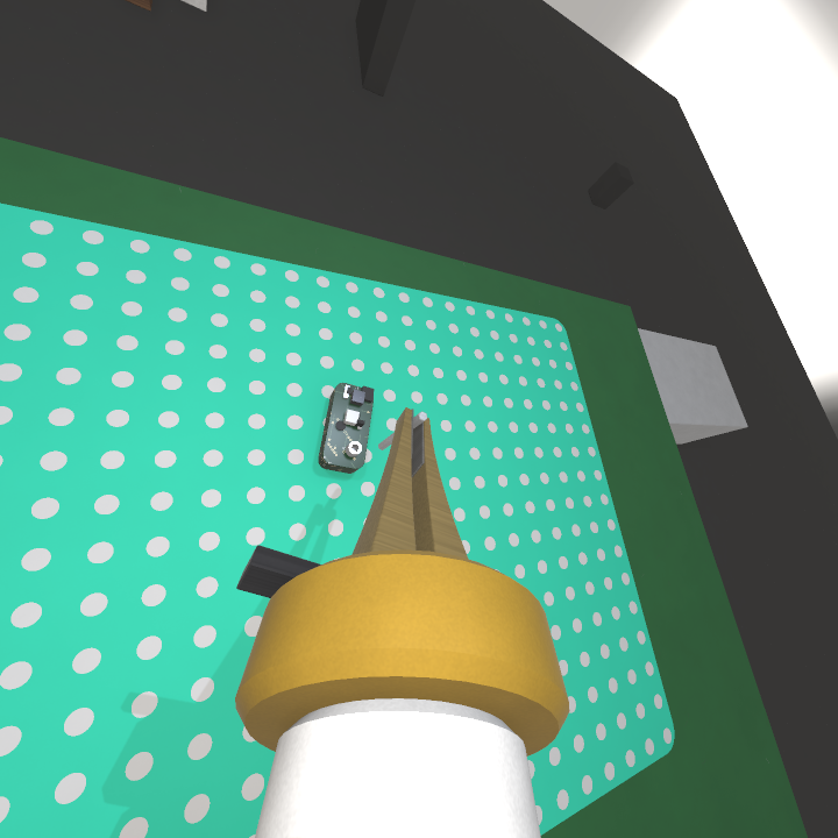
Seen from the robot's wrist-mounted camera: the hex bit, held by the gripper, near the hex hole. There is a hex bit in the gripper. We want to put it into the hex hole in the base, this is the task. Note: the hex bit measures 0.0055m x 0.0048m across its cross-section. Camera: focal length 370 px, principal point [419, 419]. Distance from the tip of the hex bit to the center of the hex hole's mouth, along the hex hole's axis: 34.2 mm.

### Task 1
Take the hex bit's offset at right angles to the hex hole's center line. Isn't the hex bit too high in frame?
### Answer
No
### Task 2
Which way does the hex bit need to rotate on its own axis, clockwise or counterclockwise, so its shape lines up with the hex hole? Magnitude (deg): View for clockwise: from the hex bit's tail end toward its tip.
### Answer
Unclear from this view: somewhere between 11 degrees clockwise and 27 degrees counterclockwise. A closer look or another angle would help.
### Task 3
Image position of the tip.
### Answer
[381, 446]
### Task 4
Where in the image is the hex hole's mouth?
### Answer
[355, 447]
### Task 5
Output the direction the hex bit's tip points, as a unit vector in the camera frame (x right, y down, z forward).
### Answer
[-0.44, 0.32, 0.84]
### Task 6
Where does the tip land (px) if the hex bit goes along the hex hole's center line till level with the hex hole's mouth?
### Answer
[365, 458]
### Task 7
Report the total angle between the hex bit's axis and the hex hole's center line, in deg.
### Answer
0
